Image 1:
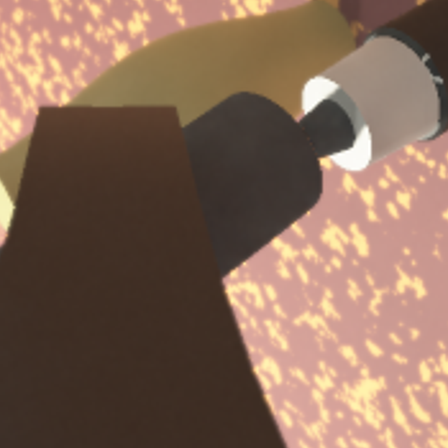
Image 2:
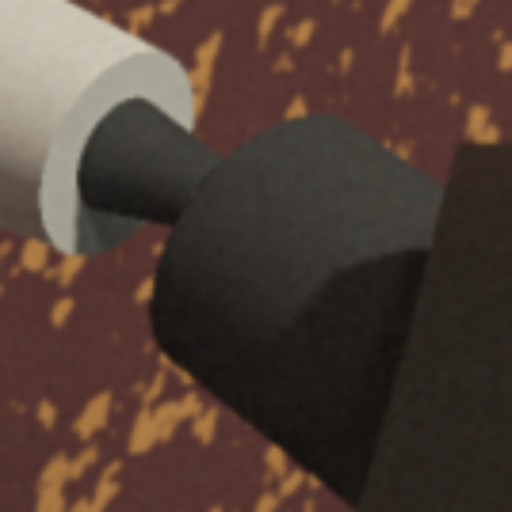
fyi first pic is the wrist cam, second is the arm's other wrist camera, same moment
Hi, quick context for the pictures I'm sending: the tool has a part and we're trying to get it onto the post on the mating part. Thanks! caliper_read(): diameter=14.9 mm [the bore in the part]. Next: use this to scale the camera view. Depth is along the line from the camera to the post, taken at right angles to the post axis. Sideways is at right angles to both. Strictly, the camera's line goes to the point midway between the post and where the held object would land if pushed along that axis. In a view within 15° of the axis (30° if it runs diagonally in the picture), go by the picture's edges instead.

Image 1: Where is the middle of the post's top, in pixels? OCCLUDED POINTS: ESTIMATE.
(290, 150)
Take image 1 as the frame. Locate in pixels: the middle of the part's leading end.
(270, 152)
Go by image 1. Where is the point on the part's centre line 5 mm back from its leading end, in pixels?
(241, 173)
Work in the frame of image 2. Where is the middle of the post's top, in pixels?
(214, 198)
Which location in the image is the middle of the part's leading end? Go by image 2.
(261, 239)
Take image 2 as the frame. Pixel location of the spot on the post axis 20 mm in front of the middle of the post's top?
(499, 331)
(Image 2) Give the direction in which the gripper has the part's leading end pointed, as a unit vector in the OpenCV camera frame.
[-0.75, -0.39, 0.54]
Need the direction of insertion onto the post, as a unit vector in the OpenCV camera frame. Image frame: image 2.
[-0.84, -0.27, 0.46]
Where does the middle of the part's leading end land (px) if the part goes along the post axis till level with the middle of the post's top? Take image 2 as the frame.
(219, 220)
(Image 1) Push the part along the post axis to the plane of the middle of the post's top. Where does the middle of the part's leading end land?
(291, 140)
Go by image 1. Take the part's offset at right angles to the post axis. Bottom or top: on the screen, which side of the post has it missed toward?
top
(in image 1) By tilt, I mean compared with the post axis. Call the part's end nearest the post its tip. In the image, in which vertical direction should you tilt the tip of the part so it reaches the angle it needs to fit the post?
Down
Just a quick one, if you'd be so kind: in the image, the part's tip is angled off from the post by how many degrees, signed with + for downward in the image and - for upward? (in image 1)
-6°
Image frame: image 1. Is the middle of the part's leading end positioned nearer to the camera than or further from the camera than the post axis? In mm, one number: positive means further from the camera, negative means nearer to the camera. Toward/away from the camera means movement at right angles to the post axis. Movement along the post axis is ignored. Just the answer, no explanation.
-1.5
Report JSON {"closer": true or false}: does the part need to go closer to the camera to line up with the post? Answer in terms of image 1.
{"closer": false}
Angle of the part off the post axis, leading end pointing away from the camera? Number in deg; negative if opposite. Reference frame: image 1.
+7
